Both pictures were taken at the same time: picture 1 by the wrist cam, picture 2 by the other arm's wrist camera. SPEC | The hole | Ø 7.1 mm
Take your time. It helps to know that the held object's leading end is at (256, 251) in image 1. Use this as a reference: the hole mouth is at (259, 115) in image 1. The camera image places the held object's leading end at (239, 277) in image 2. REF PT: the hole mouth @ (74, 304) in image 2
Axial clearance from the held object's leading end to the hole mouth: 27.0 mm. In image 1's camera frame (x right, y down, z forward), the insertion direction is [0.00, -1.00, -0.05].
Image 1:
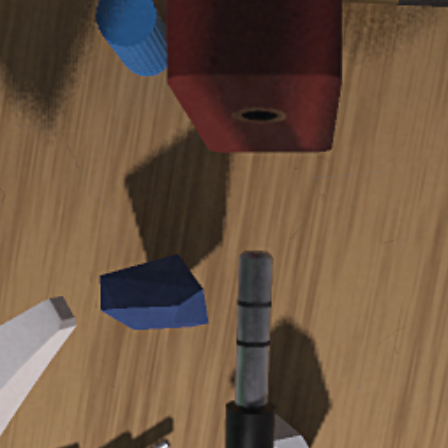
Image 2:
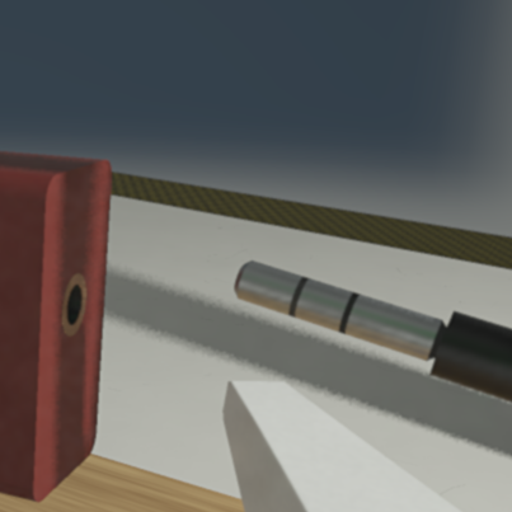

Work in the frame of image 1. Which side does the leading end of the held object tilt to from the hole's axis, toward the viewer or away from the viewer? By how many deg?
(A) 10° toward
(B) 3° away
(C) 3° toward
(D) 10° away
A
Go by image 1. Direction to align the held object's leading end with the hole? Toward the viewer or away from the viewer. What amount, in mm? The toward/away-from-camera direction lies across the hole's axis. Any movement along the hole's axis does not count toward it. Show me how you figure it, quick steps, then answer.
Image 1: leading end at (256, 251), hole at (259, 115)
Image 2: leading end at (239, 277), hole at (74, 304)
Let g be the gap along the axis, d the offset away from image 1's camera, and s the offset to the right in image 1
s ≈ -0.7 mm
In image 1 it looks 23.8 mm out along the axis: 0.96 g + 0.26 d = 23.8
In image 2 it looks -7.9 mm across the axis (down is positive): 0.98 d - 0.21 s = -7.9
Solving: g = 27.0 mm, d = -8.2 mm
So: 8.2 mm away
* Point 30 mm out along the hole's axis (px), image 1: (260, 270)
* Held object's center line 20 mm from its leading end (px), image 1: (252, 356)
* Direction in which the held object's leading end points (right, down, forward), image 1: [0.05, -0.97, -0.23]
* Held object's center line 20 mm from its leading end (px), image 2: (370, 319)
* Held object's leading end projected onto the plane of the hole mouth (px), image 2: (76, 256)
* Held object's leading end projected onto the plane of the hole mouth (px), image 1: (255, 102)
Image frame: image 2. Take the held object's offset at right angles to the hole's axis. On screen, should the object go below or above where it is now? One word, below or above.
below
